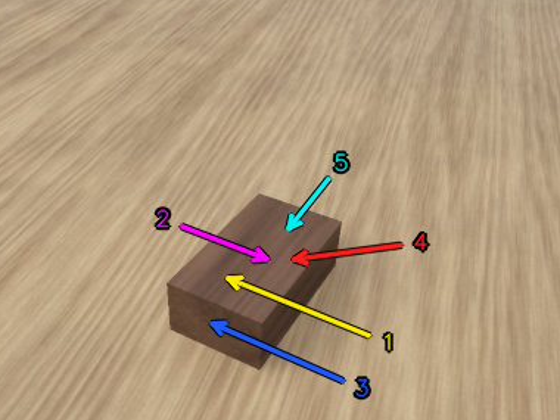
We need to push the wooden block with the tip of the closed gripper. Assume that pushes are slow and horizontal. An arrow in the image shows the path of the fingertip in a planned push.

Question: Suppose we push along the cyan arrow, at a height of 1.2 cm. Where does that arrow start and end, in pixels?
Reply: From (328, 178) to (288, 228)

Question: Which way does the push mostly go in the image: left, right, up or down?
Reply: down

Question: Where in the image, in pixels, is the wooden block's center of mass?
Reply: (259, 273)

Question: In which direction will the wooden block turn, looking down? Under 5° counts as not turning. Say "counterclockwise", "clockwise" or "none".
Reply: none
